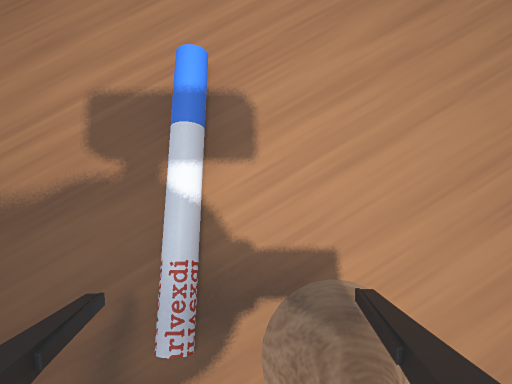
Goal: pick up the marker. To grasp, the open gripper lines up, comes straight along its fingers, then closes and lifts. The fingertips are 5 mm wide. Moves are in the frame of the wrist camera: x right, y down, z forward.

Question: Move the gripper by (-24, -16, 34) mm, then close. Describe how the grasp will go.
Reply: It's held firmly, and lifts cleanly.
